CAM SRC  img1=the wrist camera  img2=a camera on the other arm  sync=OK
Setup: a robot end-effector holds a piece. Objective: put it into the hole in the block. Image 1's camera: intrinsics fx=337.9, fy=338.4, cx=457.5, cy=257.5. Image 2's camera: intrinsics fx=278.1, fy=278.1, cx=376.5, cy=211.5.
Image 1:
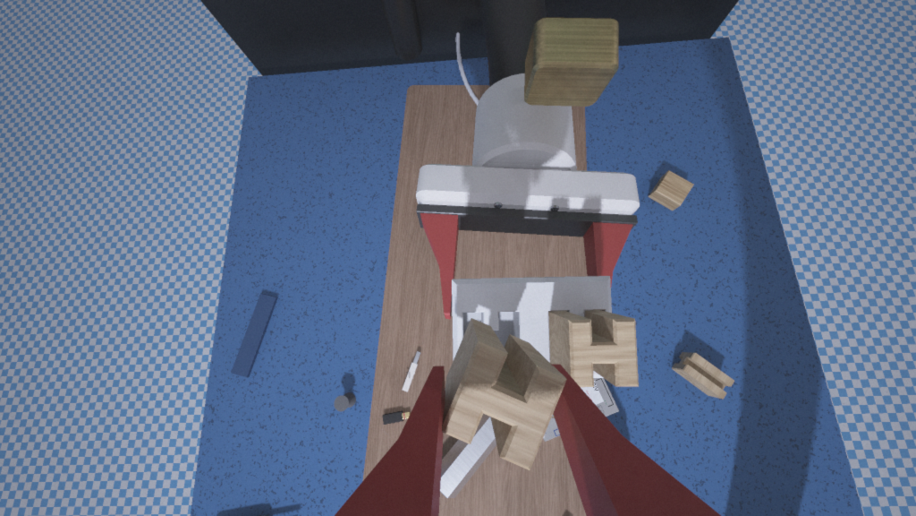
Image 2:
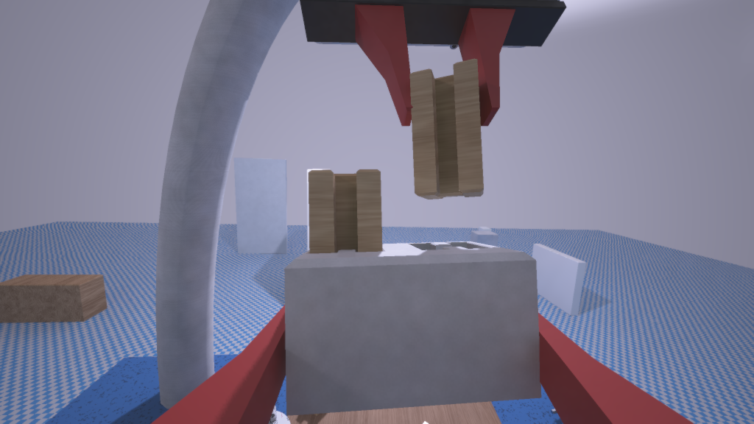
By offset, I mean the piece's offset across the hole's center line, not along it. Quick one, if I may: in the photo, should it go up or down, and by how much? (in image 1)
Up, 3.6 mm
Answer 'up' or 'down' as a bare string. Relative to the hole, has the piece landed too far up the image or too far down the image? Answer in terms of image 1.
down
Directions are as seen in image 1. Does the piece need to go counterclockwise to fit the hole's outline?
Yes
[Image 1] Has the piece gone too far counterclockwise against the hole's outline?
No
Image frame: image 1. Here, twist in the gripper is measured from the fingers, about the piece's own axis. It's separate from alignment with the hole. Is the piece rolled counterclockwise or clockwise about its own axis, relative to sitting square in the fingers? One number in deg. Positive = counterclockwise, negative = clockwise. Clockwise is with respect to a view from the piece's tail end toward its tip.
-24
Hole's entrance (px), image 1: (491, 340)
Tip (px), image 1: (487, 358)
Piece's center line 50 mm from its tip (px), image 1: (502, 402)
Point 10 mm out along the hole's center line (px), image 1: (493, 344)
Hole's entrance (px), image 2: (447, 245)
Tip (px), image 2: (451, 196)
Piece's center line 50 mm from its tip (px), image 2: (446, 85)
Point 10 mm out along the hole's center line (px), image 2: (446, 222)
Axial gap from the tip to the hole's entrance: 21.4 mm
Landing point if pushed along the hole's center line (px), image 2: (452, 244)
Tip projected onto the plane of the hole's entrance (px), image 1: (484, 348)
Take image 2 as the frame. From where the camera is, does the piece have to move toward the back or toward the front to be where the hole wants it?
front
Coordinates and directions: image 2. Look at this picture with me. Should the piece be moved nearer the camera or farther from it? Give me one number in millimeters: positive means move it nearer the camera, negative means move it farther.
+4.5 mm
